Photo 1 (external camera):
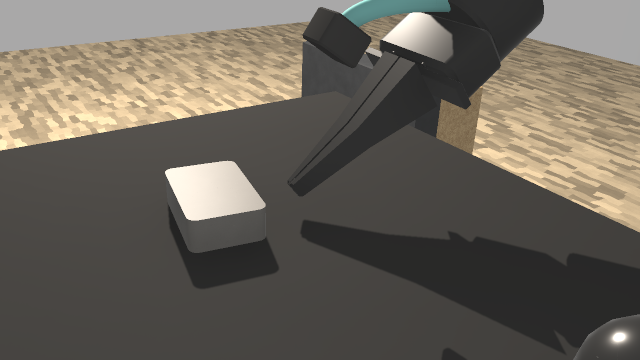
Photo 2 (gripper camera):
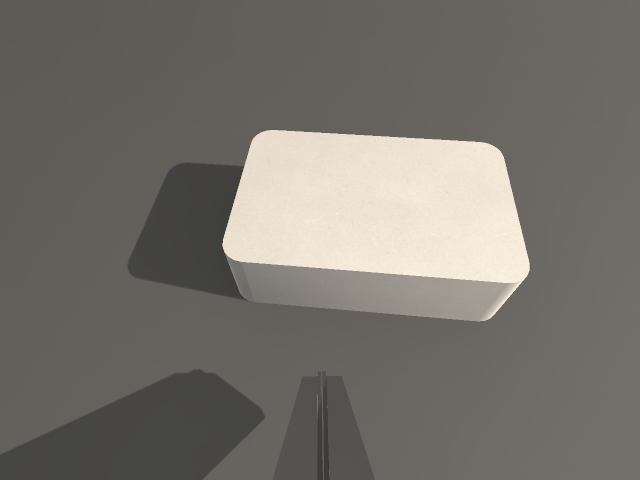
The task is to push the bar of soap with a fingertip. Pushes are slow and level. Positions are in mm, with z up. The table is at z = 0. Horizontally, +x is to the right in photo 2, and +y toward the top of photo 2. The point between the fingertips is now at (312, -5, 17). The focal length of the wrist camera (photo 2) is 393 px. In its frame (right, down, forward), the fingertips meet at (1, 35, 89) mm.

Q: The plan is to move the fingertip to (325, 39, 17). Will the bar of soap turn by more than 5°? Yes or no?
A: No

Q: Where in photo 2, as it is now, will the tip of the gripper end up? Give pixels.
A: (366, 235)

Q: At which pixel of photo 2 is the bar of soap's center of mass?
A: (370, 220)

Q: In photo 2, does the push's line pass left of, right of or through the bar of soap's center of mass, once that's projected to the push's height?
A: Through it
